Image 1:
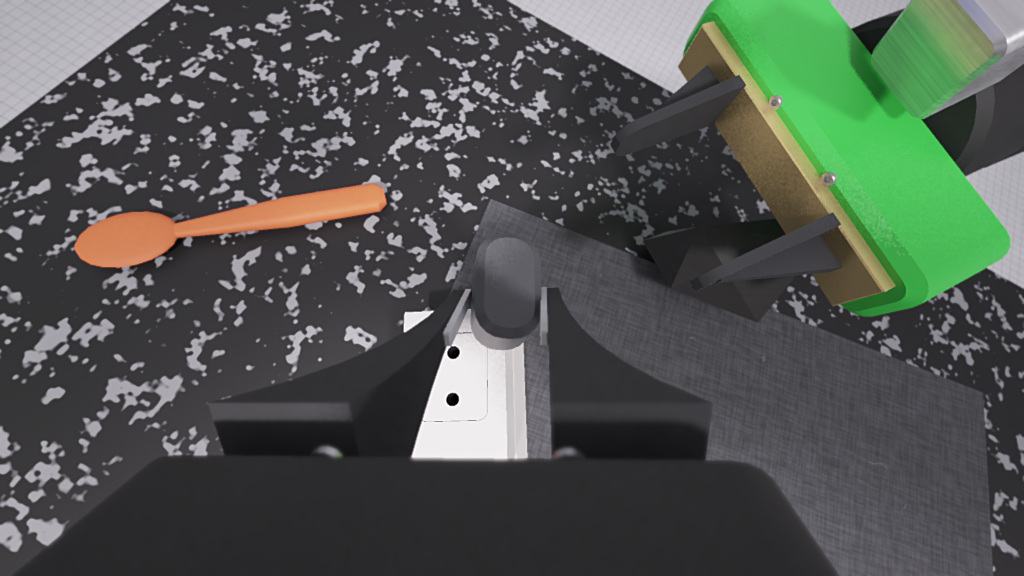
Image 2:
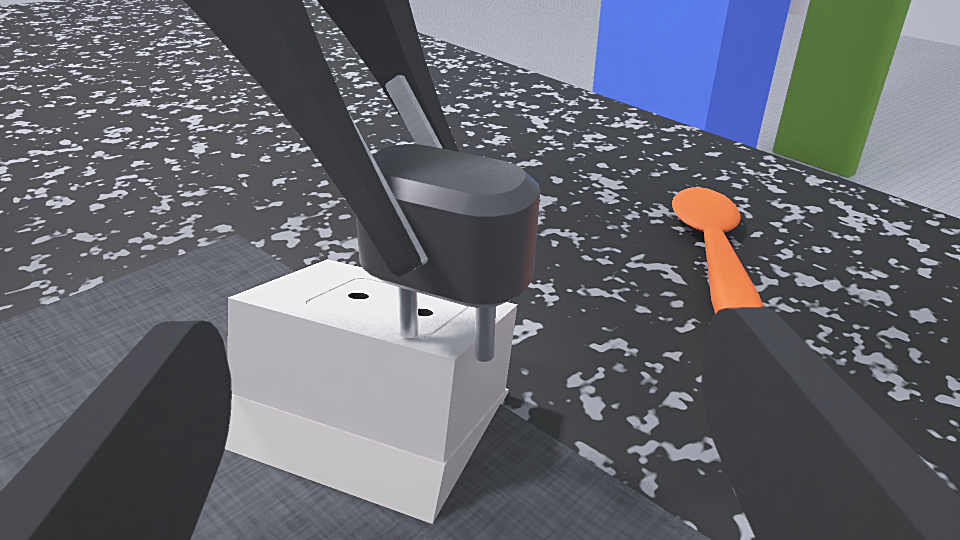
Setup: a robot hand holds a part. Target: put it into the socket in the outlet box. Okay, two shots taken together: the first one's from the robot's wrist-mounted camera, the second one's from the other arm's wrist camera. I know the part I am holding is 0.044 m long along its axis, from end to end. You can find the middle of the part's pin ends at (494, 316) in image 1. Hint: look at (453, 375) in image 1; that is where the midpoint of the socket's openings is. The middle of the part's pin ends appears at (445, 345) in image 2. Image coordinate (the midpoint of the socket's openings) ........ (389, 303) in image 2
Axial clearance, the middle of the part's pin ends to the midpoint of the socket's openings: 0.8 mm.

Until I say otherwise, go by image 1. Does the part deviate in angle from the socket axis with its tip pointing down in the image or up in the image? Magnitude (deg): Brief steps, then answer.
Tip at (494, 316)
30 mm back along its center line: (504, 294)
If it were straight, that would be at (480, 295)
The difference has a component of 1.8 px up in the image
At about 2.67 px/mm, that's 1.8 / 2.67 = 0.7 mm
Its back end leans asin(0.7 / 30) = 1° that way, so its tip points down in the image
So: 1 deg down
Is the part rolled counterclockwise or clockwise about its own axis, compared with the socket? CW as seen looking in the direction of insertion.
Clockwise
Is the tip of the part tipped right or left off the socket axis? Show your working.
Tip at (494, 316)
30 mm back along its center line: (504, 294)
If it were straight, that would be at (480, 295)
The difference has a component of 22.7 px right
At about 2.76 px/mm, that's 22.7 / 2.76 = 8.2 mm
Its back end leans asin(8.2 / 30) = 16° that way, so its tip points left
So: Left
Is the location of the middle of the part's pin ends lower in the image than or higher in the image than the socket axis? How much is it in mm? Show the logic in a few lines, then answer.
Tip at (494, 316), socket at (453, 375)
Gap along the axis ≈ 0.8 mm
Pushed straight in, it lands at (494, 316)
Its miss has a component of 57.8 px up in the image
Scale that way ≈ 2.37 px/mm
Offset = 57.8 / 2.37 = 24.4 mm
So: 24.4 mm higher
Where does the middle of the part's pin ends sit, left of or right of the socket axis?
Right
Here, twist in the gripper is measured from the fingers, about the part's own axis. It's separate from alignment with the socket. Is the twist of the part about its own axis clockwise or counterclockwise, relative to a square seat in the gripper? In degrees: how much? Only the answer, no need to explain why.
0 deg
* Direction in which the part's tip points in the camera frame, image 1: [-0.16, 0.33, 0.93]
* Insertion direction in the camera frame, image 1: [0.12, 0.31, 0.94]
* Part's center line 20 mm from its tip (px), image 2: (445, 271)
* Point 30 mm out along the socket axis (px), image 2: (399, 191)
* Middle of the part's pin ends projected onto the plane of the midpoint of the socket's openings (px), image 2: (445, 348)
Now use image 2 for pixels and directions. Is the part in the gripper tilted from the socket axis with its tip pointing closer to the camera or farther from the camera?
Farther
